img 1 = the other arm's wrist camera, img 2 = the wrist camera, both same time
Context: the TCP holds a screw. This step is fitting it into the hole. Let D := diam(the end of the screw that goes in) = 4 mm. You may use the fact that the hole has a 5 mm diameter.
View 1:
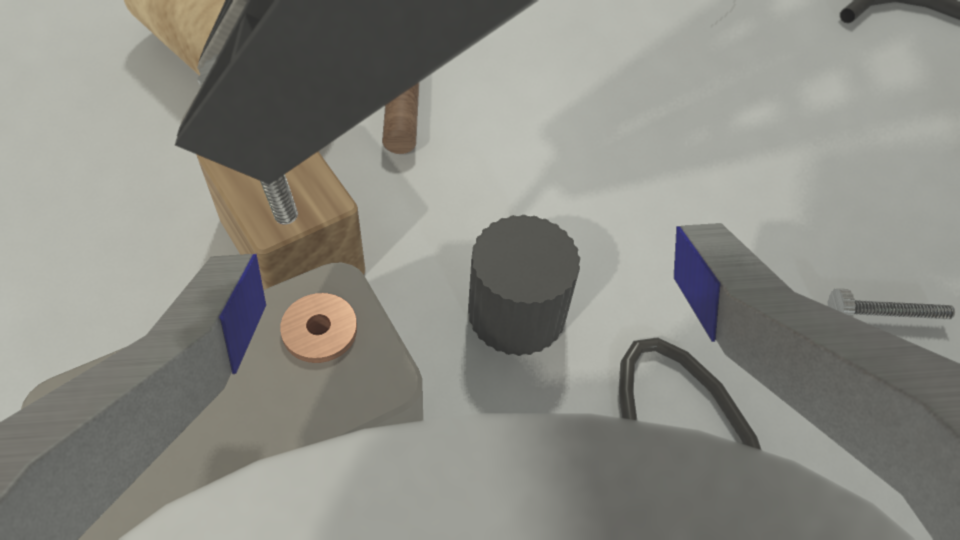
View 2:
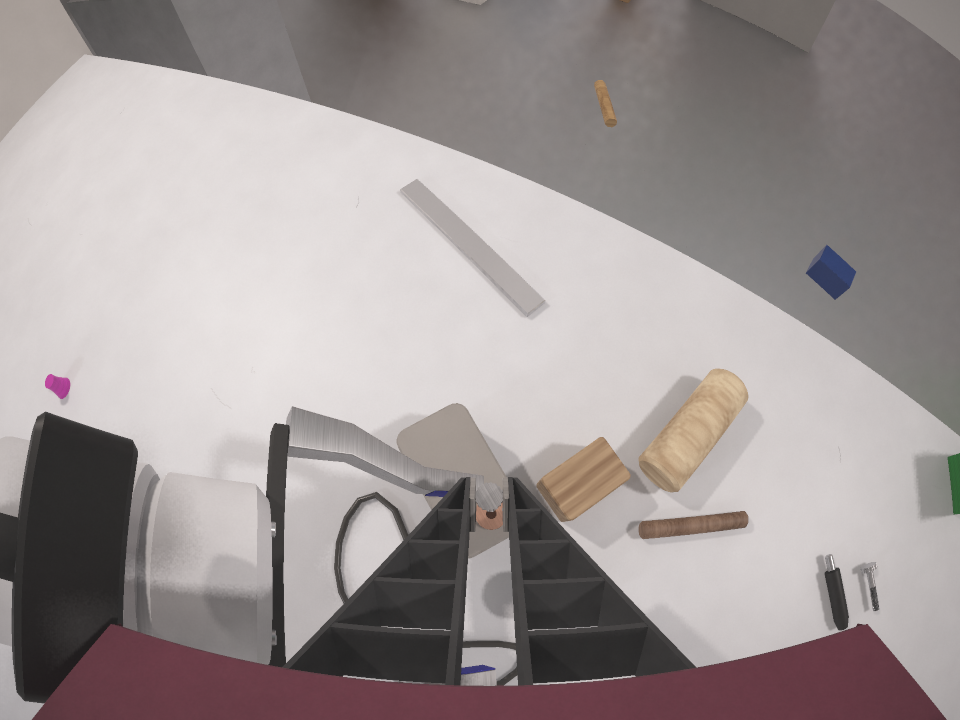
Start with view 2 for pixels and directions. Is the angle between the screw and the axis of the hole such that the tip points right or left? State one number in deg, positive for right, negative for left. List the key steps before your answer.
Tip at (491, 507)
30 mm back along its center line: (489, 496)
If it were straight, that would be at (491, 502)
The difference has a component of 2.2 px left
At about 3.01 px/mm, that's 2.2 / 3.01 = 0.7 mm
Its rear end leans asin(0.7 / 30) = 1° that way, so its tip points right
Final answer: 1
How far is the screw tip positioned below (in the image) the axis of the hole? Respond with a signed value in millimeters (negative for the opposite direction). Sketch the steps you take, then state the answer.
Tip at (491, 507), hole at (491, 513)
Gap along the axis ≈ 35.6 mm
Pushed straight in, it lands at (490, 511)
Its miss has a component of 2.0 px up in the image
Scale that way ≈ 2.12 px/mm
Offset = 2.0 / 2.12 = 0.9 mm
Final answer: -0.9
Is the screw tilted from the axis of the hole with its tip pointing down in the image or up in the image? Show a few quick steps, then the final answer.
Tip at (491, 507)
30 mm back along its center line: (489, 496)
If it were straight, that would be at (491, 502)
The difference has a component of 5.6 px up in the image
At about 2.96 px/mm, that's 5.6 / 2.96 = 1.9 mm
Its rear end leans asin(1.9 / 30) = 4° that way, so its tip points down in the image
Final answer: down
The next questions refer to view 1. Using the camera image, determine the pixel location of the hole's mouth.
(318, 324)
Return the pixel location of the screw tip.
(286, 215)
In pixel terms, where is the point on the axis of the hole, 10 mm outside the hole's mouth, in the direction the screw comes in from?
(312, 298)
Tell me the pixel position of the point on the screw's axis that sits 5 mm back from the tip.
(279, 196)
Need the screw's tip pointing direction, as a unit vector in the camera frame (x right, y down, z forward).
[0.01, 0.55, 0.84]
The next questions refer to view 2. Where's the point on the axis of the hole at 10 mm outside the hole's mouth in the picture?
(491, 512)
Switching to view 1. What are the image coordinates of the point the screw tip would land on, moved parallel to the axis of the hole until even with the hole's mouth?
(313, 325)
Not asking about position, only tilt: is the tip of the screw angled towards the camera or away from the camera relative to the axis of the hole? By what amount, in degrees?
0°
